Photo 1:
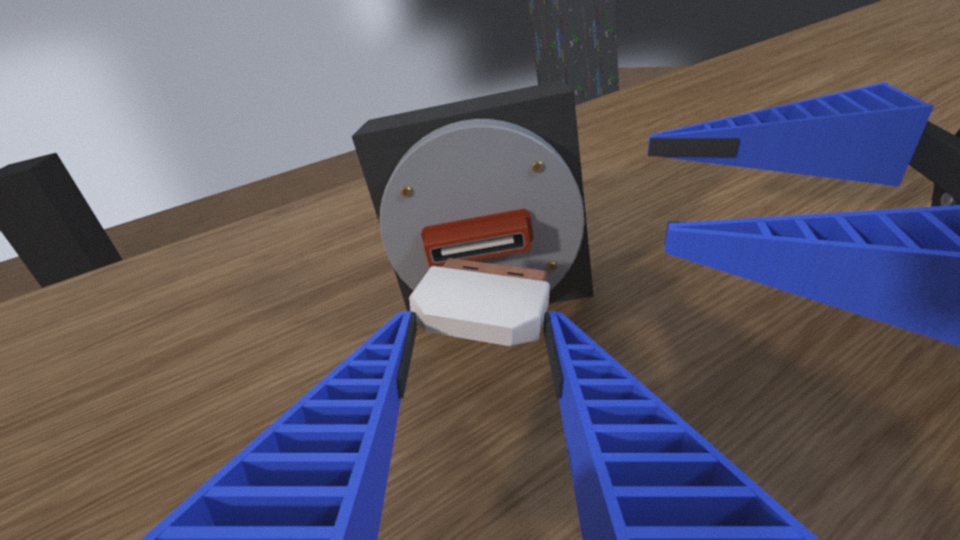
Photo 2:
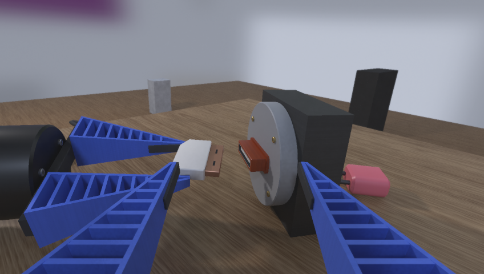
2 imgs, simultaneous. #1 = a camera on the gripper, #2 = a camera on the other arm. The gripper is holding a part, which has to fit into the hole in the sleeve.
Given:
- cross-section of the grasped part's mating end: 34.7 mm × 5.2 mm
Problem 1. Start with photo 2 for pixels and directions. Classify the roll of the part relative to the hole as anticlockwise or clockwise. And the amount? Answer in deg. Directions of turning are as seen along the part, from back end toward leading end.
11 degrees clockwise

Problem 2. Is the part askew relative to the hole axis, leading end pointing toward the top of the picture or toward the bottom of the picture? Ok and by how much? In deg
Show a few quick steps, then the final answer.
Leading end at (221, 160)
30 mm back along its center line: (182, 157)
If it were straight, that would be at (181, 162)
The difference has a component of 5.2 px toward the top of the picture
At about 1.35 px/mm, that's 5.2 / 1.35 = 3.9 mm
Its back end leans asin(3.9 / 30) = 7° that way, so its leading end points toward the bottom of the picture
Answer: 7 degrees down

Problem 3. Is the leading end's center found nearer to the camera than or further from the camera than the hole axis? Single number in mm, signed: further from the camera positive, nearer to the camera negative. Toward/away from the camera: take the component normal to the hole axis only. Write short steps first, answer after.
Photo 2: leading end at (221, 160), hole at (244, 154)
Photo 1: leading end at (495, 270), hole at (477, 248)
Let g be the gap along the axis, d the offset away from photo 2's camera, and s the offset downward in photo 2
s ≈ 3.2 mm
In photo 2 it looks 17.2 mm out along the axis: 0.97 g + 0.25 d = 17.2
In photo 1 it looks 6.4 mm across the axis (right is positive): -0.8 d + 0.6 s = 6.4
Solving: g = 19.2 mm, d = -5.6 mm
Answer: -5.6

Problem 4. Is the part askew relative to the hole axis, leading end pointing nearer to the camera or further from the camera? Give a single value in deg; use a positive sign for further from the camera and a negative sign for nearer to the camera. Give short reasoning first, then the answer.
If it were straight, the part would be seen about 80° from end-on
It's seen about 94° from end-on
Its back end leans 94 - 80 = 14° further from the camera, so its leading end points nearer to the camera
Answer: -14

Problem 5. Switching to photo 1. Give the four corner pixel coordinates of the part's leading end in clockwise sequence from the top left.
(447, 257), (547, 270), (546, 284), (448, 270)

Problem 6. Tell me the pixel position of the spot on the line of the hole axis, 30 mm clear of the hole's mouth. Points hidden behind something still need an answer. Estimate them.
(476, 288)

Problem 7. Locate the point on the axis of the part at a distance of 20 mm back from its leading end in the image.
(480, 302)

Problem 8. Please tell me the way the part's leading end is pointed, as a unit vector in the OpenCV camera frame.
[0.27, -0.49, 0.83]

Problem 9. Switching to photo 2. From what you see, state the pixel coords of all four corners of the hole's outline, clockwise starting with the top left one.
(239, 143), (250, 161), (249, 168), (238, 149)

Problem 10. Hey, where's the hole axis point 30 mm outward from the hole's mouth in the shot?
(206, 156)

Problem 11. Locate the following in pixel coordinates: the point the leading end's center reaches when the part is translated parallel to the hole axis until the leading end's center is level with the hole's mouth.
(246, 158)

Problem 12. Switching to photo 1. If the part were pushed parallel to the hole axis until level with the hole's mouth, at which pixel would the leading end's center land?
(494, 246)

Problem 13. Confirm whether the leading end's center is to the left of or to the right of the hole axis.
right
